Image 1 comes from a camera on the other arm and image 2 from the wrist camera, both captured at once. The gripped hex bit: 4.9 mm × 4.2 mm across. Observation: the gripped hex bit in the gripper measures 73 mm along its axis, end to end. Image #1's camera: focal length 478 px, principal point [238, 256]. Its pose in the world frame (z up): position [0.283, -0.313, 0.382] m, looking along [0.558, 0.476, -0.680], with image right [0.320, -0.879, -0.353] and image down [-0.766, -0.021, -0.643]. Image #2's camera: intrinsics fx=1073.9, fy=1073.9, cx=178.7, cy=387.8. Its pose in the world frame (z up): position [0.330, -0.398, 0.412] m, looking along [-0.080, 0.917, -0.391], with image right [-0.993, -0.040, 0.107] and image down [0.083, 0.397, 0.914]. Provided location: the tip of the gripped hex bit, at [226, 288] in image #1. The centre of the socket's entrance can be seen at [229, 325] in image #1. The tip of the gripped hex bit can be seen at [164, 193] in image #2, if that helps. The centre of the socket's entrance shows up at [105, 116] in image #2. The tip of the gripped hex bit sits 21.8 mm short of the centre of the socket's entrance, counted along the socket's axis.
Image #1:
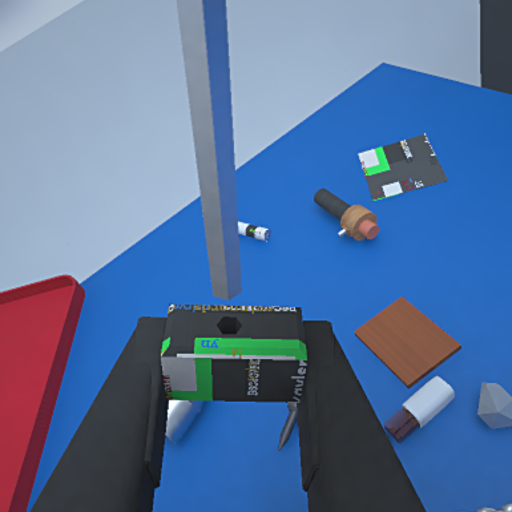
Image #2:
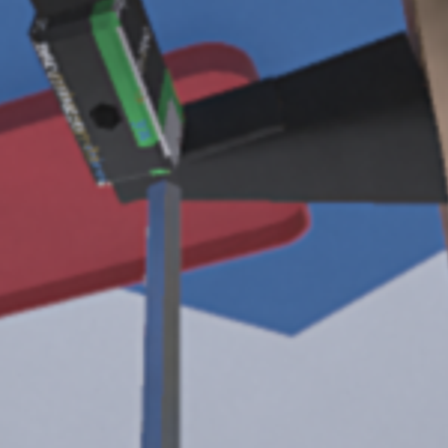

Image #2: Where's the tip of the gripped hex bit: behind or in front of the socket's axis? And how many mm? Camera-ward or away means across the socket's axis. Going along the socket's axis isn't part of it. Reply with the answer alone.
5.6 mm in front

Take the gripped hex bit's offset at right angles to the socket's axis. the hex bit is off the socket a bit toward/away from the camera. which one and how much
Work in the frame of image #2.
toward, 5.6 mm
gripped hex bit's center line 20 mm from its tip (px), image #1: [216, 178]
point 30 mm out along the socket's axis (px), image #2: [72, 247]
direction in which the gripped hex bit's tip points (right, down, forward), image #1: [0.04, 0.69, 0.72]
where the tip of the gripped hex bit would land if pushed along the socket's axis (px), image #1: [226, 376]
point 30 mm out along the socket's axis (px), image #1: [230, 197]

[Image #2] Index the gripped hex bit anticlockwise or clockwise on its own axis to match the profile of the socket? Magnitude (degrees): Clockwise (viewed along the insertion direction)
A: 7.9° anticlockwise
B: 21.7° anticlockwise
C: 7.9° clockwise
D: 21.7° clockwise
B

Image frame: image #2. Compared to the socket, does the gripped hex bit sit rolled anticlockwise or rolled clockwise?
clockwise

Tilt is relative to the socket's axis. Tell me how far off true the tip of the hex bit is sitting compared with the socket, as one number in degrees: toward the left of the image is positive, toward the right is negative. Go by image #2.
5.9°

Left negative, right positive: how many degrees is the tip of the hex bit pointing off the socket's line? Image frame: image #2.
-5.9°
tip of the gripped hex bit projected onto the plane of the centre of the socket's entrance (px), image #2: [180, 101]
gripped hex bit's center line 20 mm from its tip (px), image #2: [162, 300]
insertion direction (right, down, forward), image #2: [0.10, -0.74, 0.67]
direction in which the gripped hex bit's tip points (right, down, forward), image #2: [0.00, -0.76, 0.65]

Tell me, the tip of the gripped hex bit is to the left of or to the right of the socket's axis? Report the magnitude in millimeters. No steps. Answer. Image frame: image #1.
0.5 mm left

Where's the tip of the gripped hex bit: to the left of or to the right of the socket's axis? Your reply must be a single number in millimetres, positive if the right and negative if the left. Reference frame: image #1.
-0.5
